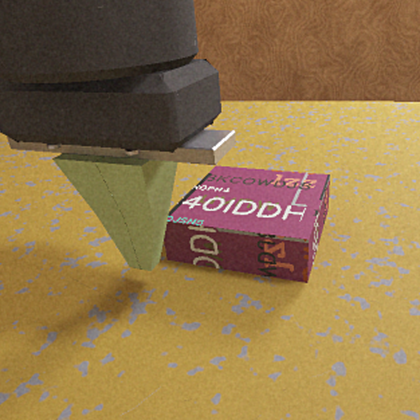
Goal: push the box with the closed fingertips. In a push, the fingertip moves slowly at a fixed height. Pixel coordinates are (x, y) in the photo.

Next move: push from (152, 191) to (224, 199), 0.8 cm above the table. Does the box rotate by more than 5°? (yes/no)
yes
